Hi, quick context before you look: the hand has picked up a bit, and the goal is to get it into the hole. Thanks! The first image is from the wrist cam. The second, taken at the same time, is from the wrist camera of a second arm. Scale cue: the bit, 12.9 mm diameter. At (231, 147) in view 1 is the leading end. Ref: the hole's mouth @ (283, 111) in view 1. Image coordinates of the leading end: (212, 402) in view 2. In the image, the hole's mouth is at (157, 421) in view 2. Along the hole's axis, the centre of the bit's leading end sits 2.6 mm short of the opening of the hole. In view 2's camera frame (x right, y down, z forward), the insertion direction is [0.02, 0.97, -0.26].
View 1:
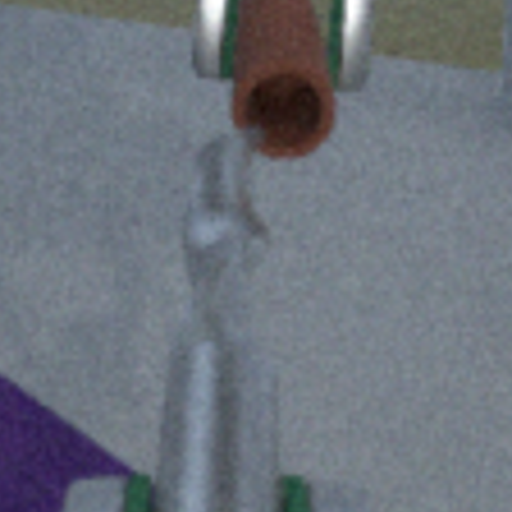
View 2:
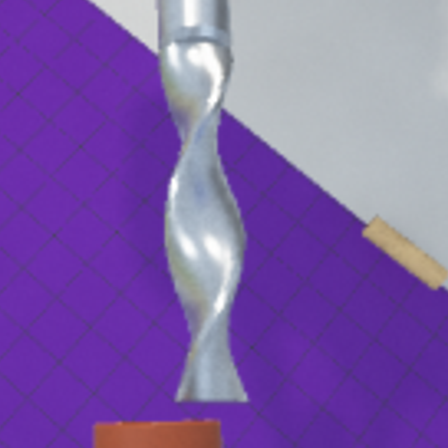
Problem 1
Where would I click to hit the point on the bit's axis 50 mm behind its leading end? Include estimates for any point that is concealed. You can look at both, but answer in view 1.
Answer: (224, 330)

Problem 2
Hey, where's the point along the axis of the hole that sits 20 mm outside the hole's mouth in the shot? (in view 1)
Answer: (287, 157)

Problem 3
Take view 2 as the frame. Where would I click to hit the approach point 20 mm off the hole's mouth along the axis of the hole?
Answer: (154, 281)

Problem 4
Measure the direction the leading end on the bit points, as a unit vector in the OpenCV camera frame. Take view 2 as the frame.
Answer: [0.03, 0.95, -0.32]

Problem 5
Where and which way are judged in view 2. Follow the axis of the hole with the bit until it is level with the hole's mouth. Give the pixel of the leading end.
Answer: (213, 420)

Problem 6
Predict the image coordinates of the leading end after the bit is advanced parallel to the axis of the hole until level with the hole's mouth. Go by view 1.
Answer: (231, 142)

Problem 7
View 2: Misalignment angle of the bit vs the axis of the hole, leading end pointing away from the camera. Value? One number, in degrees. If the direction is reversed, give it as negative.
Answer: -4

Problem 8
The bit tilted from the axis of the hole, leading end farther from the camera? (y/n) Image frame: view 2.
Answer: no

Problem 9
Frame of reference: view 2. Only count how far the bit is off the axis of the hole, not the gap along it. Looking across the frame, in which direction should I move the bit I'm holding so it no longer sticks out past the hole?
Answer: To the left.

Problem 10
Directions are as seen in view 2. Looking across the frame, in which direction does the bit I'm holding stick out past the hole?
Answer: To the right.

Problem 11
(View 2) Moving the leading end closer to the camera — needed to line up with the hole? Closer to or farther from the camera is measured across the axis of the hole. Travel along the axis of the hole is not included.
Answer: yes

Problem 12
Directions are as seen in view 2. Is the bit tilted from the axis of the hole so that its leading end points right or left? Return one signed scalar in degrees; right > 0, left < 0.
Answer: 0
